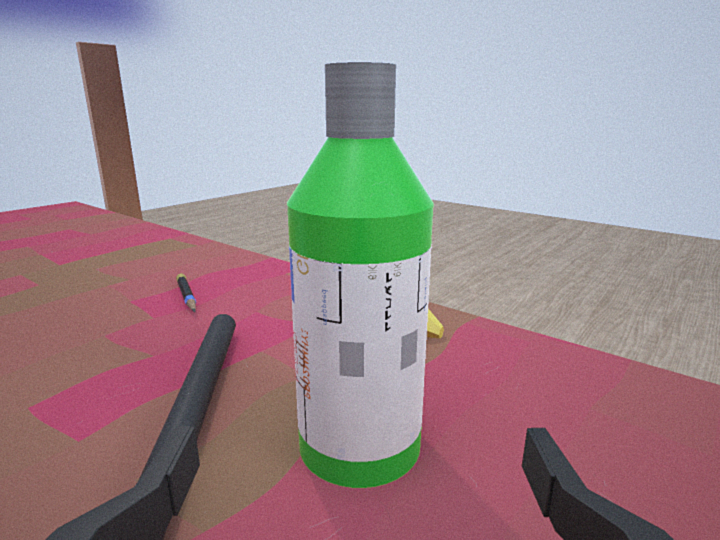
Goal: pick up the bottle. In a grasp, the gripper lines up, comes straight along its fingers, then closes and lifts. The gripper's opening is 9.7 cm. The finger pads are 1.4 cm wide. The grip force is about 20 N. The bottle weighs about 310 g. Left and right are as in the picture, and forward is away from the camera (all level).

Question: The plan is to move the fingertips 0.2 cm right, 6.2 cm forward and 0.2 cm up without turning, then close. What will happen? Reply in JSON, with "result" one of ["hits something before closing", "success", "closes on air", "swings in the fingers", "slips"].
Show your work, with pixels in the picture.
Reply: Open fingertips: (250, 340) and (481, 341)
Their height above the table: 7.1 cm
Way in: clear.
The fingers overlap it by 0.7 cm from their tips.
They meet a corner or a slope.
That's too steep for friction to hold.
Answer: {"result": "slips"}

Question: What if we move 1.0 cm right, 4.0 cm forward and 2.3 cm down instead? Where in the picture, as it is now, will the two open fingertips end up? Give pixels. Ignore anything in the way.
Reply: (261, 424) and (508, 424)

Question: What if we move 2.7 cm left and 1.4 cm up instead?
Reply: (97, 406) and (434, 407)
